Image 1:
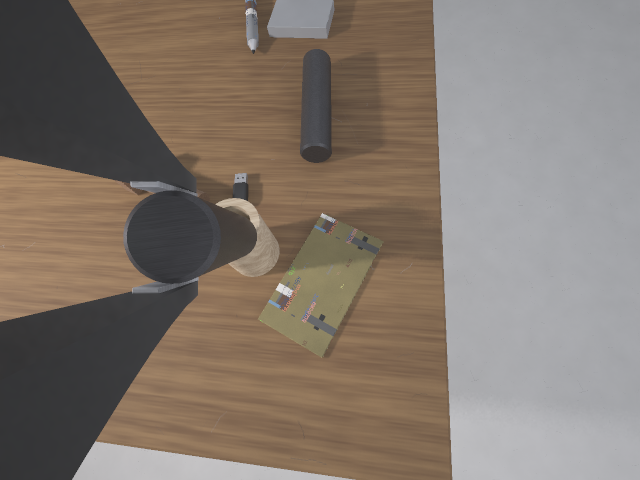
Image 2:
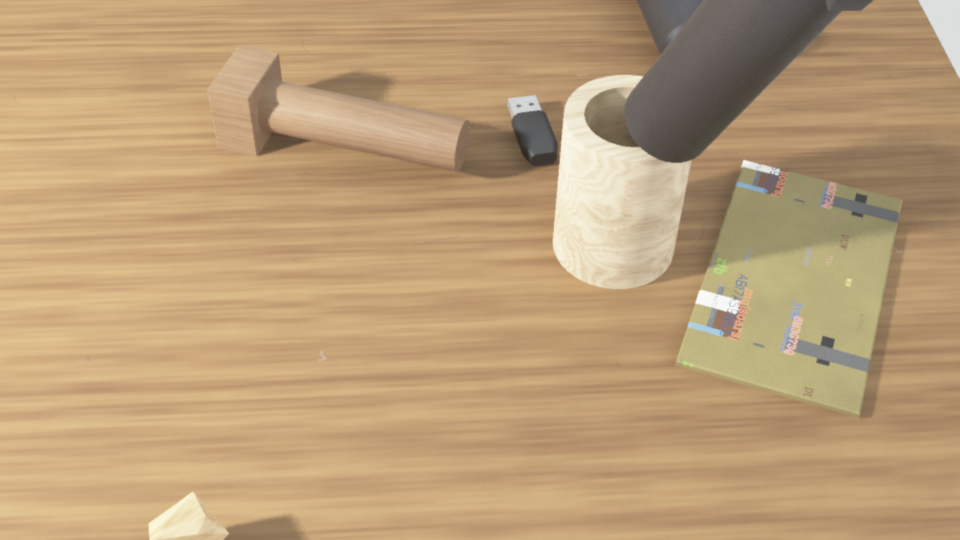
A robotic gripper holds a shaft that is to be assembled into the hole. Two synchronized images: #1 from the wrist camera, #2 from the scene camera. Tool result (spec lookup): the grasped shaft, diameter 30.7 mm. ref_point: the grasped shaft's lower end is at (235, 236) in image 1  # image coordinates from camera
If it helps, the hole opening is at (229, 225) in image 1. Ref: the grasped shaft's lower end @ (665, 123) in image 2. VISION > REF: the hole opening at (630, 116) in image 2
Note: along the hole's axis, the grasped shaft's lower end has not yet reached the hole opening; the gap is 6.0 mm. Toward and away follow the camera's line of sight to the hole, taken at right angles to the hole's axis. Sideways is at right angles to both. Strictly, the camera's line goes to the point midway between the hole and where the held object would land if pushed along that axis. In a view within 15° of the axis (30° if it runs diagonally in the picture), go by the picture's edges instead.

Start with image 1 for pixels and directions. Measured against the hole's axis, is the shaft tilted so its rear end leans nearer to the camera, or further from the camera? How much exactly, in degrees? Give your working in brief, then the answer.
Tip at (235, 236)
50 mm back along its center line: (220, 236)
If it were straight, that would be at (203, 203)
The difference has a component of 31.5 px nearer to the camera
At about 1.5 px/mm, that's 31.5 / 1.5 = 21.0 mm
Its rear end leans asin(21.0 / 50) = 25° that way, so its tip points further from the camera
Answer: Nearer, 25°

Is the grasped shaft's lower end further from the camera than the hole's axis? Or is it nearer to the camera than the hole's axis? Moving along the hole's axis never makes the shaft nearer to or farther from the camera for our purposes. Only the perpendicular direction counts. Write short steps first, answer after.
Image 1: tip at (235, 236), hole at (229, 225)
Image 2: tip at (665, 123), hole at (630, 116)
Let g be the gap along the axis, d the offset away from image 1's camera, and s the offset to the right in image 1
s ≈ -2.7 mm
In image 1 it looks -8.7 mm out along the axis: 0.55 g + 0.84 d + 0.01 s = -8.7
In image 2 it looks -1.0 mm out along the axis: 0.77 g + 0.29 d + 0.56 s = -1.0
Solving: g = 6.0 mm, d = -14.3 mm
Answer: Nearer
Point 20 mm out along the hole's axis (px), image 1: (218, 212)
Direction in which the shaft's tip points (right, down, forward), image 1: [-0.11, -0.01, 0.99]
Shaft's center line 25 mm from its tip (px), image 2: (698, 86)
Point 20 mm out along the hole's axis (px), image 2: (637, 69)
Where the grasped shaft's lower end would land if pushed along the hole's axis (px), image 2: (662, 137)
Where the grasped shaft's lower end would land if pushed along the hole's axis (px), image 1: (238, 239)
